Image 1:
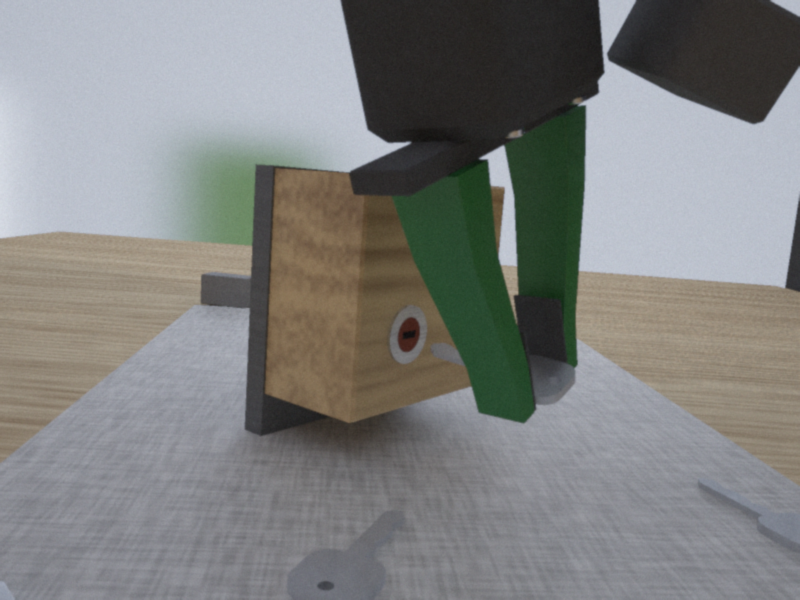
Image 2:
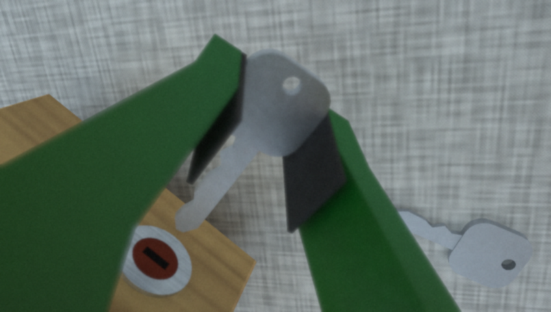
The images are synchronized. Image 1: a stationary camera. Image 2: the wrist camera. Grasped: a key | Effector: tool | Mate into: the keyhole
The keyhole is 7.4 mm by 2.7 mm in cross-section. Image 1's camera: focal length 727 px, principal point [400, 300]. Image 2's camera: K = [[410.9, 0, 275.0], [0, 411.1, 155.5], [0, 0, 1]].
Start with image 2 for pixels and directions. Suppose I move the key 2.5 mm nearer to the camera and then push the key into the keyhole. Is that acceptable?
Not yet. Tilt the key's back end 3 degrees nearer to the camera, pivoting on its tip. Turn it 21 degrees clockwise, as seen from its back end. Then make that move, and slide it straight in.
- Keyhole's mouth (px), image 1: [409, 334]
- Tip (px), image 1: [432, 347]
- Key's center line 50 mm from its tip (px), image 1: [566, 387]
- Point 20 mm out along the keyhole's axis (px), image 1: [455, 345]
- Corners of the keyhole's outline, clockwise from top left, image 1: [402, 332], [415, 329], [415, 337], [402, 339]
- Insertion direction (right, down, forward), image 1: [-0.77, -0.15, 0.62]
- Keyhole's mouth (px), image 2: [155, 258]
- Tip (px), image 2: [180, 228]
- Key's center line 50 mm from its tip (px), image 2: [302, 68]
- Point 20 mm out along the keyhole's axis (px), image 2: [196, 208]
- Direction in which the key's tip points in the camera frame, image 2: [-0.59, 0.72, 0.37]
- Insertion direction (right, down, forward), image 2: [-0.59, 0.68, 0.42]
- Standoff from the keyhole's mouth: 10.3 mm
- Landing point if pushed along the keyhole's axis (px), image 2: [160, 252]
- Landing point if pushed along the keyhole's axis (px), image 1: [408, 341]
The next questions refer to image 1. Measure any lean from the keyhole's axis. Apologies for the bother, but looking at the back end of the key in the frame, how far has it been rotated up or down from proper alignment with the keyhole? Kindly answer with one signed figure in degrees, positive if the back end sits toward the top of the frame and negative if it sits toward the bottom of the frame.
-3°
